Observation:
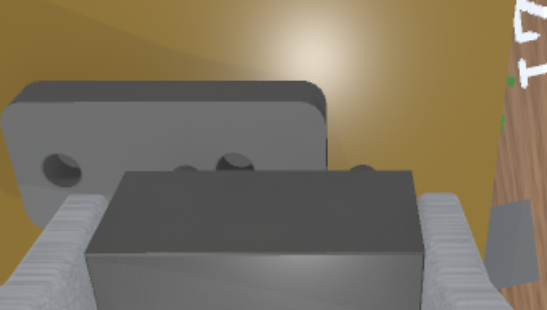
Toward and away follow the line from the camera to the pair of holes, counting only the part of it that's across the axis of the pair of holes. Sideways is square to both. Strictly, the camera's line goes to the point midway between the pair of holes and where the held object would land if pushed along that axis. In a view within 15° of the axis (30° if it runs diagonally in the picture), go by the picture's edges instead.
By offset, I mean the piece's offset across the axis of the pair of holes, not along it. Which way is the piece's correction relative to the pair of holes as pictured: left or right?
Left
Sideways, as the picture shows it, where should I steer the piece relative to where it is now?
Further left
